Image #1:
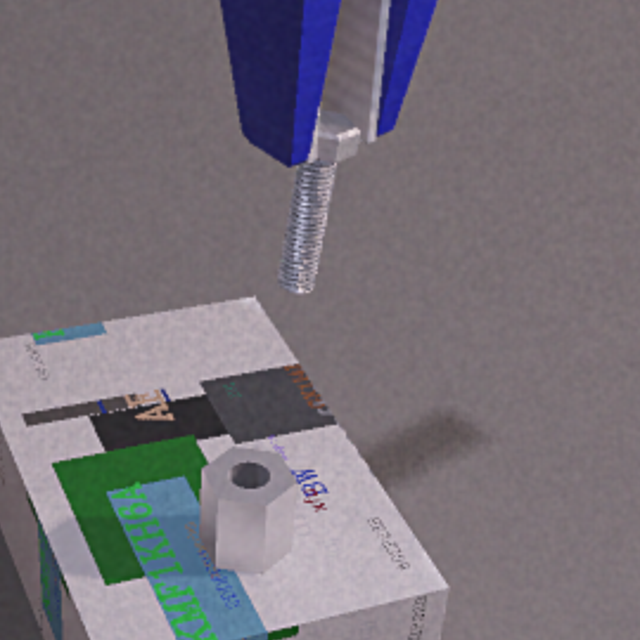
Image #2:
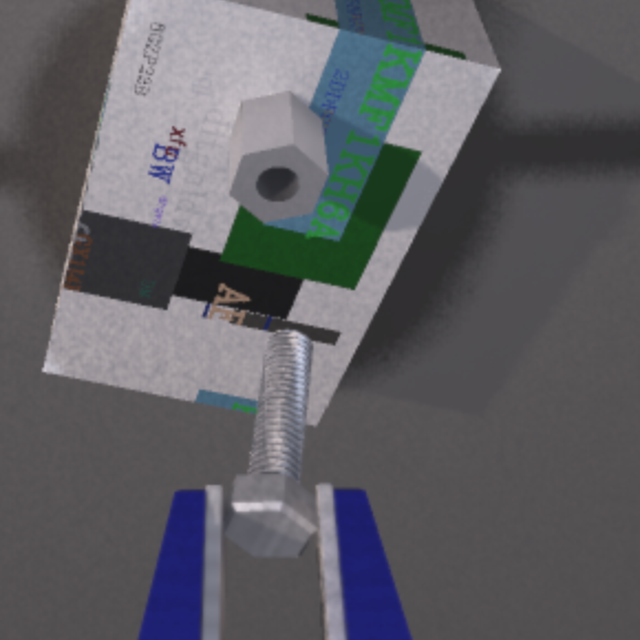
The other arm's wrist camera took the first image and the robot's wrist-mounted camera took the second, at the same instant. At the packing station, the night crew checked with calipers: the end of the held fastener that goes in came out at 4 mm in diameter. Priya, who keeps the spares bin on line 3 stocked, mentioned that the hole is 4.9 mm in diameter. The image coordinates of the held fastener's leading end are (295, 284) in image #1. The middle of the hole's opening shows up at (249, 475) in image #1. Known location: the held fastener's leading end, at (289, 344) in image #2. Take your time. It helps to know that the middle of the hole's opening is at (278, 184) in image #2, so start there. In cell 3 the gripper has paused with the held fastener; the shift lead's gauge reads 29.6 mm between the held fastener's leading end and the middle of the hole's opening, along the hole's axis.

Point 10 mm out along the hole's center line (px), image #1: (253, 407)
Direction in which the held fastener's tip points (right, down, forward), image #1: [-0.17, 0.81, 0.56]
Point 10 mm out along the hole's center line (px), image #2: (281, 243)
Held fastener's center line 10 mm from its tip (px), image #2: (278, 440)
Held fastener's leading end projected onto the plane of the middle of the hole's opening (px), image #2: (278, 143)
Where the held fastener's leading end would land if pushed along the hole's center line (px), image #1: (278, 500)
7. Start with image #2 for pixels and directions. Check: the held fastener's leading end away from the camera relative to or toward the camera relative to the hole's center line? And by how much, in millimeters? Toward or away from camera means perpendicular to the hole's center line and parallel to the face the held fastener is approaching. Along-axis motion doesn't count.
5.5 mm toward
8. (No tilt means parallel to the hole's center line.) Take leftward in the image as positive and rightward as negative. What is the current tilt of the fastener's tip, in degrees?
-7.4°
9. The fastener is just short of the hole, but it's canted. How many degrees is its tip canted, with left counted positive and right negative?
-7.4°
